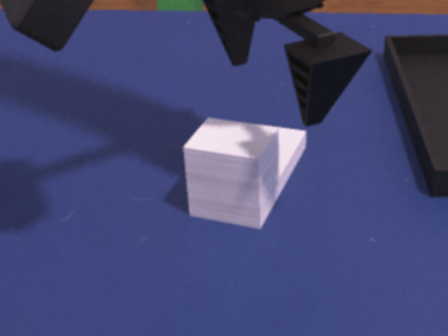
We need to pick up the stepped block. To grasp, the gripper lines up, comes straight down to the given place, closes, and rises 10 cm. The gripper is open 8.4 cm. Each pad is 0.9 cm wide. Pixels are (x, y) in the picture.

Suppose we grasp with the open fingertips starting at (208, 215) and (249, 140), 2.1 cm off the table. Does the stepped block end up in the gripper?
Yes
